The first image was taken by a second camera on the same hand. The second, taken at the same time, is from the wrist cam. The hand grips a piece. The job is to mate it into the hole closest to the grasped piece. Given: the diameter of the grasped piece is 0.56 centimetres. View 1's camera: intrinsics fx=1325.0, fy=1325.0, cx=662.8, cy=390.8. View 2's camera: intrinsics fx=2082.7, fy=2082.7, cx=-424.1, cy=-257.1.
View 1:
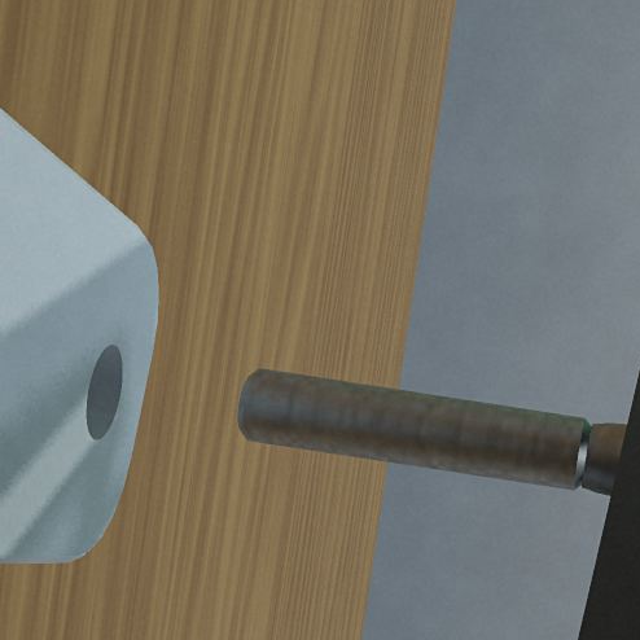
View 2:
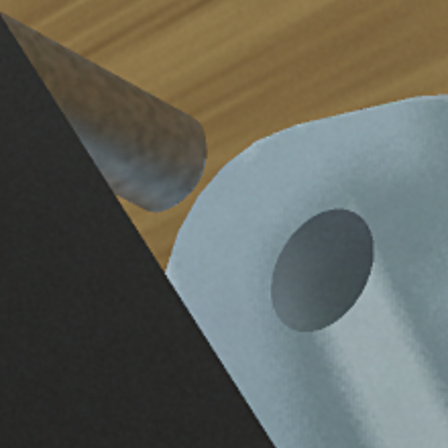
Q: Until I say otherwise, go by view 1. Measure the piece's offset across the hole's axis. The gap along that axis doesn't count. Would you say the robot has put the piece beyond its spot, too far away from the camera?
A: Yes
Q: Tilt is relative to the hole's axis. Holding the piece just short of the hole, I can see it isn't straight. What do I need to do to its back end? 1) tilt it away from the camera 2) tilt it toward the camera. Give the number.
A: 1
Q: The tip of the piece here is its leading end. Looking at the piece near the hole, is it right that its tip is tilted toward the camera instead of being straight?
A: No
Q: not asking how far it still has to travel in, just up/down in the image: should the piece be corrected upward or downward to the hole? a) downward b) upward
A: a
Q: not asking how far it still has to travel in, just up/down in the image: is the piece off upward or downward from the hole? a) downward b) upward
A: b
